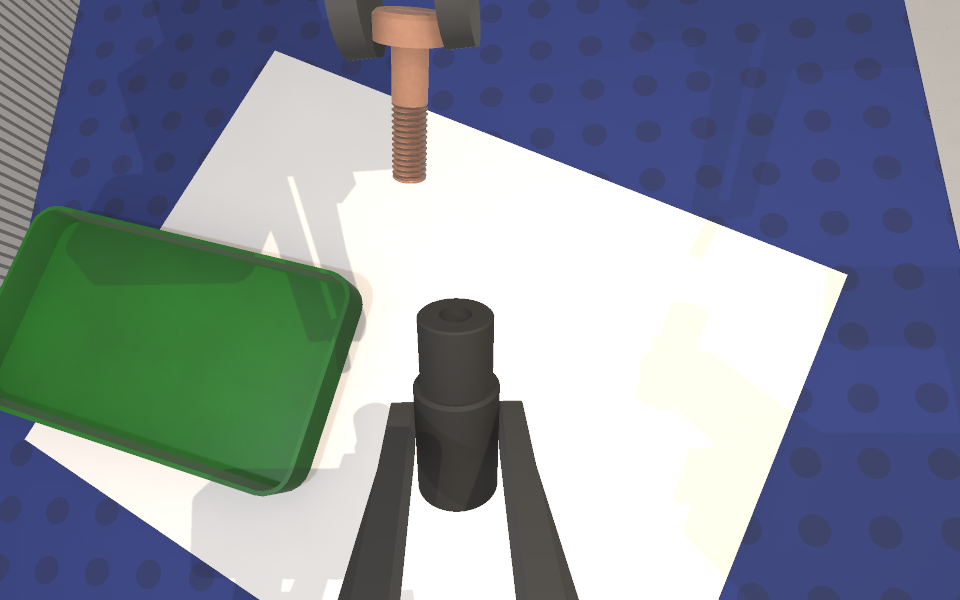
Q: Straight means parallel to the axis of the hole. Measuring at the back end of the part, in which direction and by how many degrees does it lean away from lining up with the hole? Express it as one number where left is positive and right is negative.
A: -3°
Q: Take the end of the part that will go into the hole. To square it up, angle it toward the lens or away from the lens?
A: Toward the lens
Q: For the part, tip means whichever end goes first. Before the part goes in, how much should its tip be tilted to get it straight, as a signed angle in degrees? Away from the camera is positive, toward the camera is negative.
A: -8°
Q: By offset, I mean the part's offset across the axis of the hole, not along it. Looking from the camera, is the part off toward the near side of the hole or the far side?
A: Near side
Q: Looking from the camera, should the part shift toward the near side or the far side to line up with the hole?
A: Far side
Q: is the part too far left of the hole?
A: yes
